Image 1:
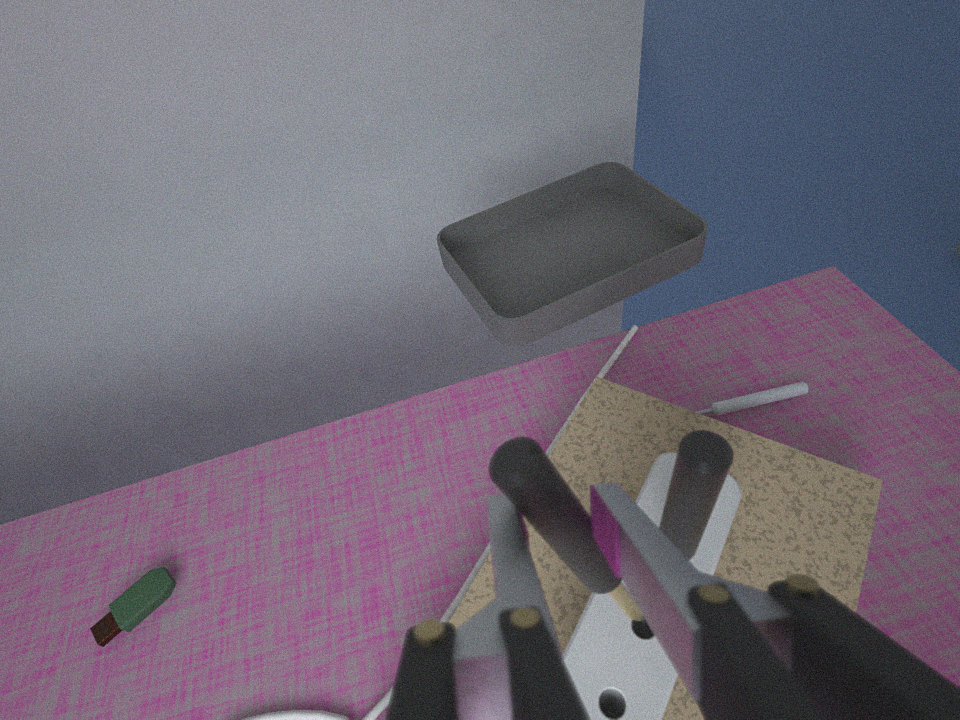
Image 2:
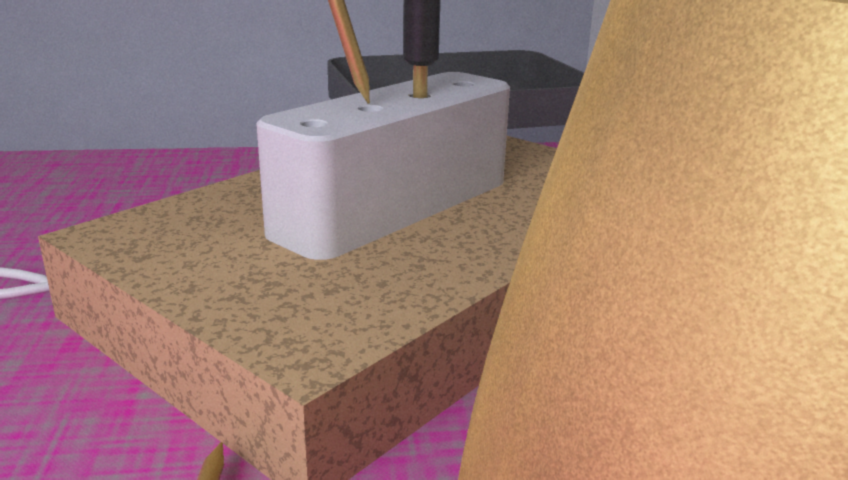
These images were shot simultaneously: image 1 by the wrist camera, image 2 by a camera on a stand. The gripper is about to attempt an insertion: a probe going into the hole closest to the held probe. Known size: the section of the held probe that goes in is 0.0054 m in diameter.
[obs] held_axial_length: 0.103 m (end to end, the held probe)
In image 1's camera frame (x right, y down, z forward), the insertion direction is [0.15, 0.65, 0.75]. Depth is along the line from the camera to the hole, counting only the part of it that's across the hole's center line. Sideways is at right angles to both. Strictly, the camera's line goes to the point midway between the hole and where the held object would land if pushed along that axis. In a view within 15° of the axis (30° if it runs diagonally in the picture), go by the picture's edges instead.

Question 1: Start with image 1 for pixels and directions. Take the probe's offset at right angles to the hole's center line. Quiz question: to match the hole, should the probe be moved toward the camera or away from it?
Toward it
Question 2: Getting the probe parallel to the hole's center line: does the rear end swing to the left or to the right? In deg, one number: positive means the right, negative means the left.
19
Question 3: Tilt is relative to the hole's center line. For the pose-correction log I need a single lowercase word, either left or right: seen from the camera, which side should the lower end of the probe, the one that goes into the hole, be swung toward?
left
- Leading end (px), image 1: [640, 619]
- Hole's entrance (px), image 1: [644, 625]
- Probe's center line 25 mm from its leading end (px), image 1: [618, 591]
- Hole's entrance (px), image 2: [370, 108]
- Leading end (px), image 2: [368, 103]
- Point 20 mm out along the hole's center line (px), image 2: [370, 50]
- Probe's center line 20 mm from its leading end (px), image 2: [350, 46]
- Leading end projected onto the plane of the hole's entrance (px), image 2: [368, 107]
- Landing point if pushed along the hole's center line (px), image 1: [640, 620]
